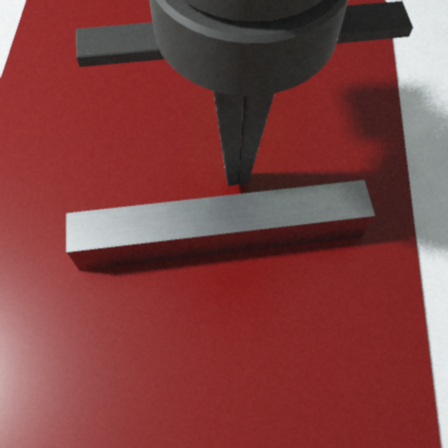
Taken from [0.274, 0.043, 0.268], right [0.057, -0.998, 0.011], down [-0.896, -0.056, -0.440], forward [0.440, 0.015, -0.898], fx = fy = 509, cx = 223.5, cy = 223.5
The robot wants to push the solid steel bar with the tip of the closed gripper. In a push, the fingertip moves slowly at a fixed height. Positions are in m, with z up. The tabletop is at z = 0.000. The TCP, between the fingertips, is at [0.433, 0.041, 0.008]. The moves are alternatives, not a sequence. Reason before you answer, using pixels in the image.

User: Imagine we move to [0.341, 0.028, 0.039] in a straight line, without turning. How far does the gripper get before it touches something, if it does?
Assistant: Path of the gripper's tip: [236, 176] to [259, 314]
Height above the table: 0.008 m to 0.039 m
After 0.018 m, a finger hits the solid steel bar at [254, 193].
Answer: About 0.018 m

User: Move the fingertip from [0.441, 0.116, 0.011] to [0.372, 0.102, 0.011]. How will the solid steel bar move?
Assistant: Center of mass: [220, 225]
Path: [113, 156] to [118, 265]
Looking along the push, its line passes 0.058 m right of the center of mass.
Pushing on the right turns it counterclockwise.
Answer: It slides, and turns counterclockwise by about 20° (seen from above).

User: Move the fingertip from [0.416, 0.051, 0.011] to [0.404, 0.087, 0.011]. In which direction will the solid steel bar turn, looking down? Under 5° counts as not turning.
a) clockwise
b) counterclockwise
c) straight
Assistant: Center of mass: [220, 225]
Path: [218, 198] to [153, 214]
Looking along the push, its line passes 0.019 m right of the center of mass.
The fingertip meets that side 82° from head-on, so it slides along it, and the force ends up near the center of mass.
Answer: c

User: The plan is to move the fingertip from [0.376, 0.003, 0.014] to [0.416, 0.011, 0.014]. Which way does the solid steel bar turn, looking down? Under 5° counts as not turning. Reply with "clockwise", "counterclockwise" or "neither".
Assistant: Center of mass: [220, 225]
Path: [303, 265] to [288, 200]
Looking along the push, its line passes 0.041 m right of the center of mass.
Pushing on the right turns it counterclockwise.
Answer: counterclockwise

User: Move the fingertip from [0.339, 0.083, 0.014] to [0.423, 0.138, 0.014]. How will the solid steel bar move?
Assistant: Center of mass: [220, 225]
Path: [146, 325] to [70, 176]
Looking along the push, its line passes 0.061 m left of the center of mass.
Pushing on the left turns it clockwise.
Answer: It slides, and turns clockwise by about 30° (seen from above).

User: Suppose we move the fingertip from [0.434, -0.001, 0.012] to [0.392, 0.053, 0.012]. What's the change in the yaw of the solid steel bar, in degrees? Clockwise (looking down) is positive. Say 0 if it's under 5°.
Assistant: Center of mass: [220, 225]
Path: [308, 175] to [211, 235]
Looking along the push, its line passes 0.001 m left of the center of mass.
The fingertip meets that side 63° from head-on, so it slides along it, and the force ends up left of the center of mass.
That turns it clockwise.
Answer: 7
